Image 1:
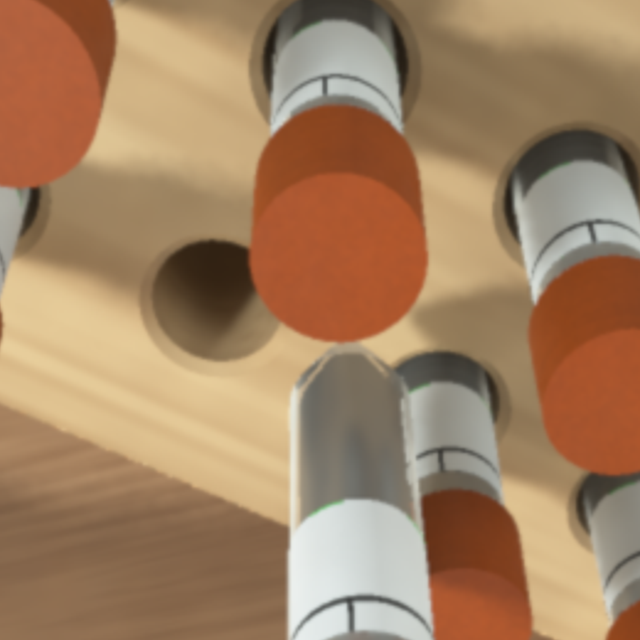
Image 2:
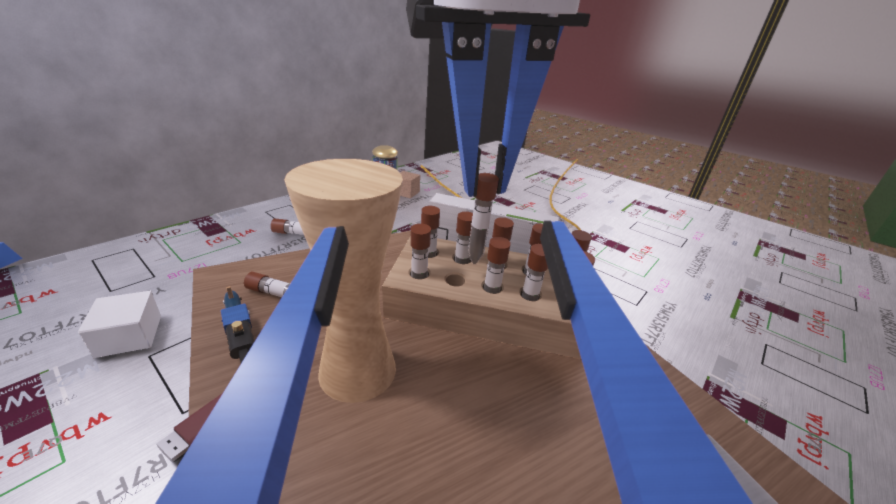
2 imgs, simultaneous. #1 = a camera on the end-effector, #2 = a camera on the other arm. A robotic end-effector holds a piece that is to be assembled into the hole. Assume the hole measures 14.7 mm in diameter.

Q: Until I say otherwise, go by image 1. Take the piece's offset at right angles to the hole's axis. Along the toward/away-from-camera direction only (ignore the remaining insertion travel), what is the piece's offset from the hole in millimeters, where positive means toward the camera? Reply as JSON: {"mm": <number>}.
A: {"mm": 2.3}
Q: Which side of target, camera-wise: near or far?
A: Near.
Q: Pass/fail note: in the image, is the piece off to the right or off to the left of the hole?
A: Off to the right
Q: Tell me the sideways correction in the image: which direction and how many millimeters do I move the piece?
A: Left, 14.2 mm
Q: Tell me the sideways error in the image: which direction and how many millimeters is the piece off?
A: Right, 14.2 mm
